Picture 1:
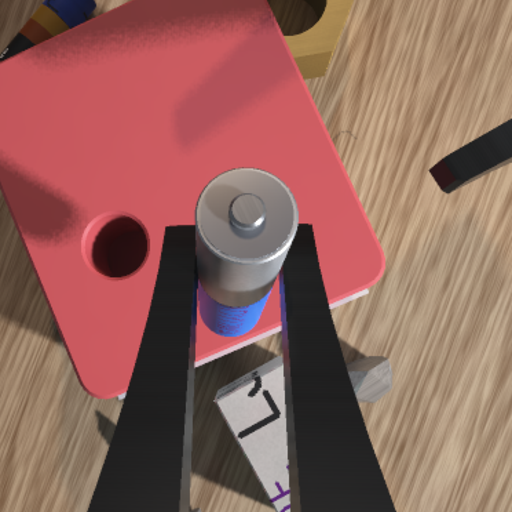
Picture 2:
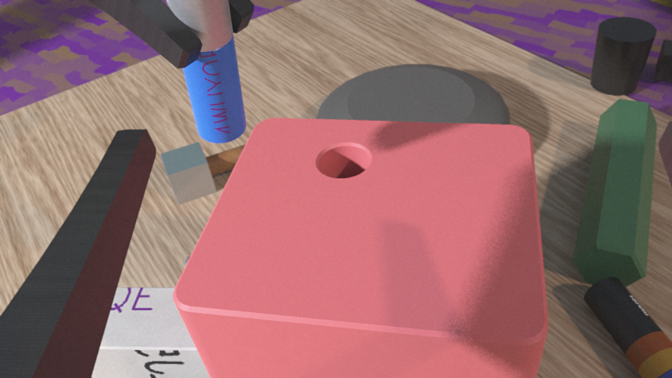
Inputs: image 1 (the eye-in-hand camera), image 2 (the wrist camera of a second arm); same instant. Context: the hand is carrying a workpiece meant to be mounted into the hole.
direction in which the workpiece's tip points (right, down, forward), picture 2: [-0.02, 0.64, 0.77]
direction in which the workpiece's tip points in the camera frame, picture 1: [0.04, 0.23, 0.97]
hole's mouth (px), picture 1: (115, 245)

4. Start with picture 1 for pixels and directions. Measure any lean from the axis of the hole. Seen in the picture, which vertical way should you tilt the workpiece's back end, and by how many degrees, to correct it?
Down, 10°

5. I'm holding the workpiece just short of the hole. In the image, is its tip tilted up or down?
Down

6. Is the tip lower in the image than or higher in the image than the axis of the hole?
lower

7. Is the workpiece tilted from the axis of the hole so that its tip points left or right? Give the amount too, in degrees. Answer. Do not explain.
left, 3°

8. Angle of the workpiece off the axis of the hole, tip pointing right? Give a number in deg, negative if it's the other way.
-3

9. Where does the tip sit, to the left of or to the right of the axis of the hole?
right

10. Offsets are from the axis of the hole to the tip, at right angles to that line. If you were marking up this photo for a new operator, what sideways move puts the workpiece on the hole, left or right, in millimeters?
Left, 23.9 mm
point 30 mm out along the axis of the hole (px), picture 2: (330, 54)
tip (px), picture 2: (222, 127)
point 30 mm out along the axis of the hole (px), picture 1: (79, 220)
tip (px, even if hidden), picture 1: (230, 306)
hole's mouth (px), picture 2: (343, 159)
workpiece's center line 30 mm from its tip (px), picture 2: (198, 5)
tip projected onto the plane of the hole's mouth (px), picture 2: (243, 199)
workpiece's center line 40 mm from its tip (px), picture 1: (244, 227)
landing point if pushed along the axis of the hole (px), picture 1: (231, 310)
